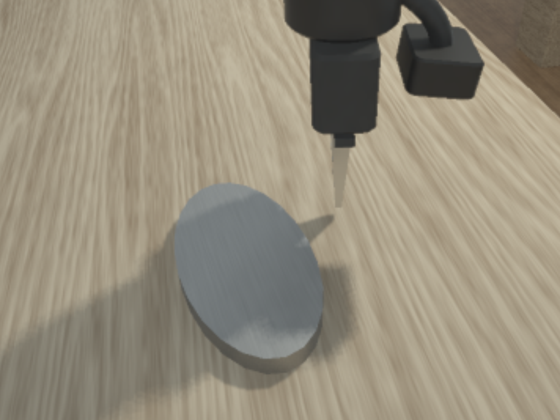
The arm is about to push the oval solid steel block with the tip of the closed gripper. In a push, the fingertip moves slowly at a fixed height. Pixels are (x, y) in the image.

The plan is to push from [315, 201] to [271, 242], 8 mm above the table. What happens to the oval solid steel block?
It slides along with almost no turn.
